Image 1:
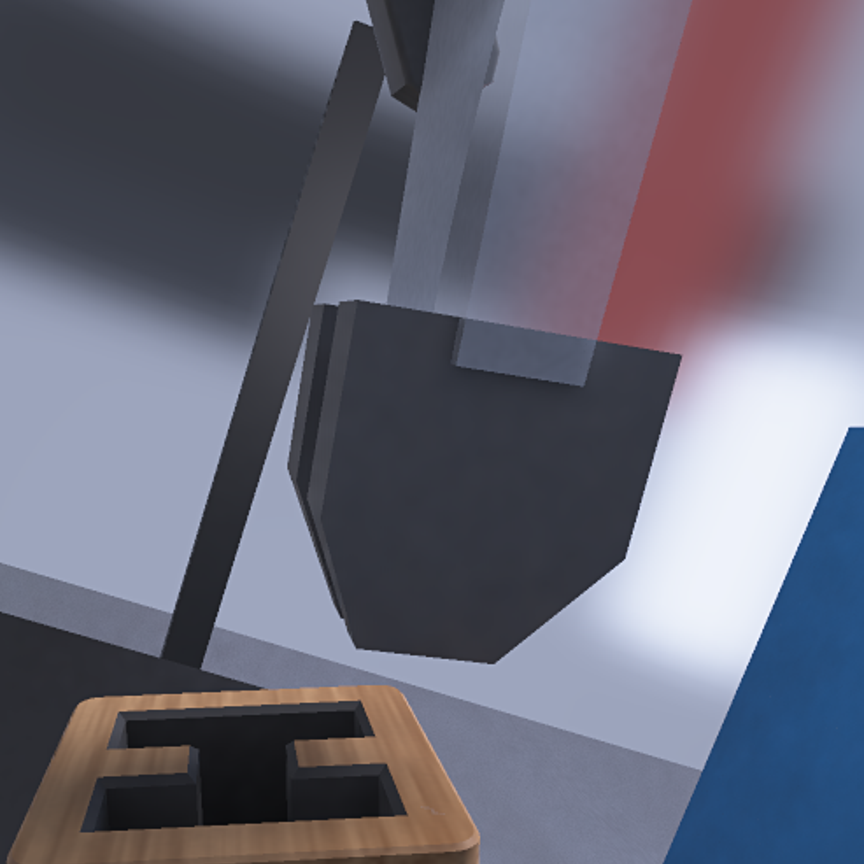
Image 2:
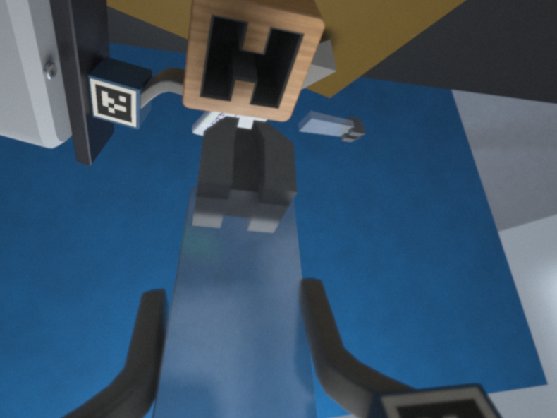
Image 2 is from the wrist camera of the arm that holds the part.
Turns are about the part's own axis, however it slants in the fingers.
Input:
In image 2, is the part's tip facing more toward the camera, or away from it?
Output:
away
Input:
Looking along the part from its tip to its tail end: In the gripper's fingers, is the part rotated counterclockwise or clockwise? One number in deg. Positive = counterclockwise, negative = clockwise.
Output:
9
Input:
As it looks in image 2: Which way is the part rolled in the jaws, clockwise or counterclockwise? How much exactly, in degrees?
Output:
9° clockwise
